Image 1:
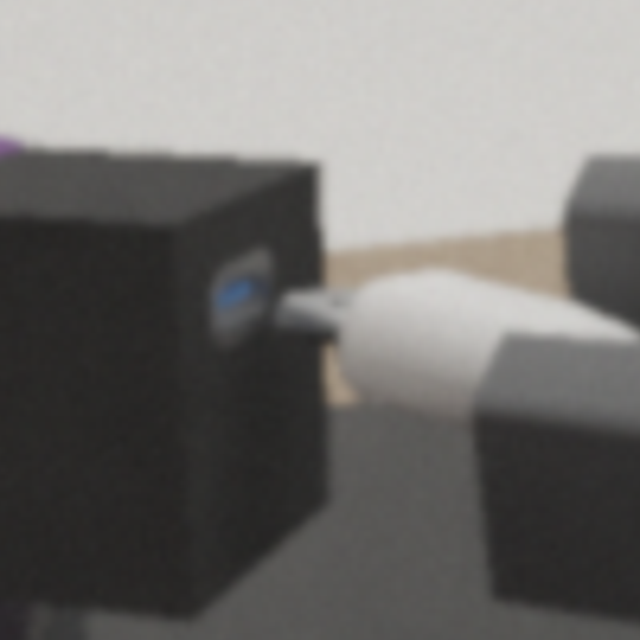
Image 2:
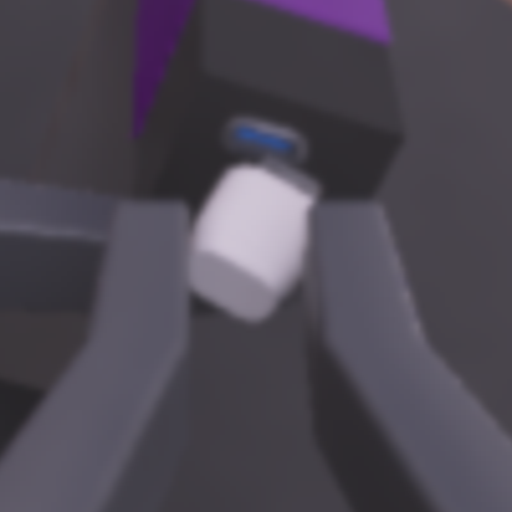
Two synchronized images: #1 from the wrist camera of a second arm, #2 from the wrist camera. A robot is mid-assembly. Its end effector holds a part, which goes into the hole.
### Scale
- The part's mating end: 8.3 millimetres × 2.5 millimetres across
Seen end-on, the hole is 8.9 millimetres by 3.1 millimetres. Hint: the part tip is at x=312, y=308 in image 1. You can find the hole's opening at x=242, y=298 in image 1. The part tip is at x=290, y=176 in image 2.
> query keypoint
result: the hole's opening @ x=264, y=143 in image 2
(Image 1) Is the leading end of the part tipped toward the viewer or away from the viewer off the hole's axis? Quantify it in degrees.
Away, 17°

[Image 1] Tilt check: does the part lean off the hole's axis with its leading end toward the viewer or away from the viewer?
Away
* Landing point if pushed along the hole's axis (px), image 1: x=264, y=305

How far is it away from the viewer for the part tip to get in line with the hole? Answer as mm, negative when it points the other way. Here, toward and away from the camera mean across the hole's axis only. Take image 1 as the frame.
-4

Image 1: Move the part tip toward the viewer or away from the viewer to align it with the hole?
Toward

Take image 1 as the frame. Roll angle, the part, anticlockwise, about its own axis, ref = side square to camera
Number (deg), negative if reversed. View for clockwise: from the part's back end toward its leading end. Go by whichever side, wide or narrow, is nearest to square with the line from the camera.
+16

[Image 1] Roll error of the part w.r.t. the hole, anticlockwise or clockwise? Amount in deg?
Clockwise, 3°

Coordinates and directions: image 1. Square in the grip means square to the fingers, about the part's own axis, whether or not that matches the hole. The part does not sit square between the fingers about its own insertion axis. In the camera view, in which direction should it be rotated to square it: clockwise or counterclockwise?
Counterclockwise

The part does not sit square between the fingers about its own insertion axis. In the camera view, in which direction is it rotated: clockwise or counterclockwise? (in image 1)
Clockwise
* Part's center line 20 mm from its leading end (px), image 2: x=240, y=265
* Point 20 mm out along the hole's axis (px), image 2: x=271, y=239

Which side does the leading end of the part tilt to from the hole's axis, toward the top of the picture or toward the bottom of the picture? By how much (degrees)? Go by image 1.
Up, 9°

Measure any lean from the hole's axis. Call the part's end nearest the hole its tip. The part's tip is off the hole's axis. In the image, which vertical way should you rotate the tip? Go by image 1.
Down
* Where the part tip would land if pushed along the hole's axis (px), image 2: x=288, y=160
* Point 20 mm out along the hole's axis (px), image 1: x=533, y=318
